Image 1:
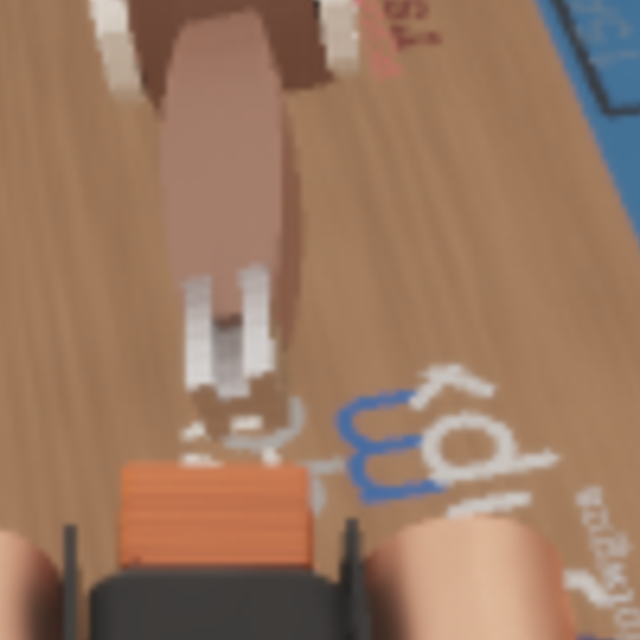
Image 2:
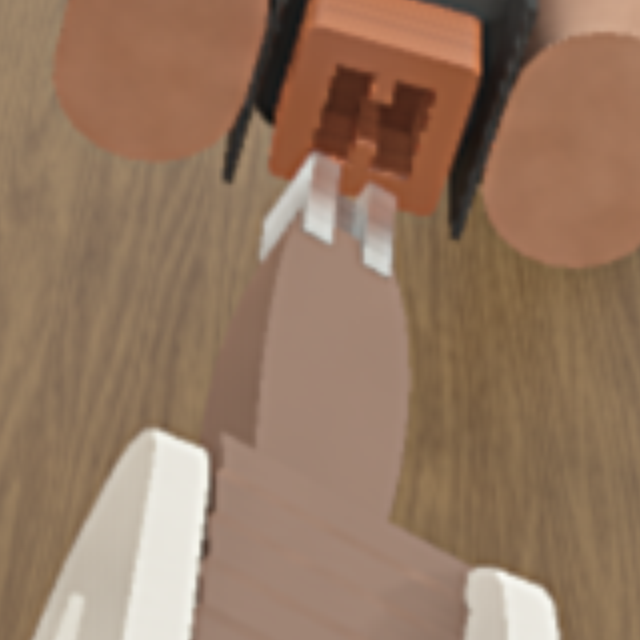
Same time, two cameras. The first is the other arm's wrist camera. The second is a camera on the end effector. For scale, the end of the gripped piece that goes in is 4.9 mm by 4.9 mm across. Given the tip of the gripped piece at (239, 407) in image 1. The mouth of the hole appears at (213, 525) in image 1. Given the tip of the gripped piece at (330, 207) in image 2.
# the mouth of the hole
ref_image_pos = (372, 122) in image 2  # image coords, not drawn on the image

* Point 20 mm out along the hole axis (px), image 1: (209, 264)
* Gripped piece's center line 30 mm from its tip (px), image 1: (228, 71)
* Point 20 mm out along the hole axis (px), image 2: (351, 312)
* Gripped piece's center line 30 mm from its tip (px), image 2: (289, 547)
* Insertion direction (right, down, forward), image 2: [0.01, -0.50, 0.87]
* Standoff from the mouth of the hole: 9.1 mm
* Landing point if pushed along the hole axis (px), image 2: (341, 125)
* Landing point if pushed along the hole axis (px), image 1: (242, 534)
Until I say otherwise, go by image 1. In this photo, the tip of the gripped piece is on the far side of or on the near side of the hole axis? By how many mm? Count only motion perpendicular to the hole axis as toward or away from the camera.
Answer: Far side, 0.8 mm
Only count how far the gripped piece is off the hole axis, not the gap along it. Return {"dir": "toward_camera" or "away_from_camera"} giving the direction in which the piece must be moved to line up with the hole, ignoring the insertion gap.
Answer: {"dir": "toward_camera"}
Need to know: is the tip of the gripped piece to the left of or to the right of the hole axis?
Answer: Right
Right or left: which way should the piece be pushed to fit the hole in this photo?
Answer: It should be pushed to the left.
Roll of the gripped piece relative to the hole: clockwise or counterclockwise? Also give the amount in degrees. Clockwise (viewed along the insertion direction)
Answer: Clockwise, 17 degrees
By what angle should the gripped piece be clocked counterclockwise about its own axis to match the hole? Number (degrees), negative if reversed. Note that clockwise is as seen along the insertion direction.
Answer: 17
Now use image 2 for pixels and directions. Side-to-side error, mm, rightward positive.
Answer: -1.7 mm
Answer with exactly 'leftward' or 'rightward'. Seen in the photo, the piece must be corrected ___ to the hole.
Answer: rightward
